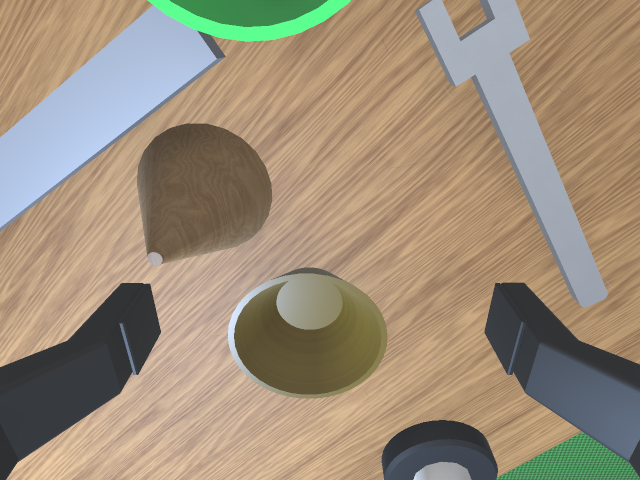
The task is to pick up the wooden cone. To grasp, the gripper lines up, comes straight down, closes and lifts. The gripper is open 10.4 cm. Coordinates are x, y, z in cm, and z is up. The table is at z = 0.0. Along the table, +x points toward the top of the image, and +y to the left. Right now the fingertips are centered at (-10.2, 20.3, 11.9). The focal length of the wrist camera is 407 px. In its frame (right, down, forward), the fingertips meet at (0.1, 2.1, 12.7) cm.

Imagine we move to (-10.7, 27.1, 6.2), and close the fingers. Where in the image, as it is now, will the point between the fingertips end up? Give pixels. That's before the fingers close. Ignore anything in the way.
(170, 240)

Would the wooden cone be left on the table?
No

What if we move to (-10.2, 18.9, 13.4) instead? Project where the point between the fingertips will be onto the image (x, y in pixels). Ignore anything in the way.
(372, 341)

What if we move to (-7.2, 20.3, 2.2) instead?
(322, 140)
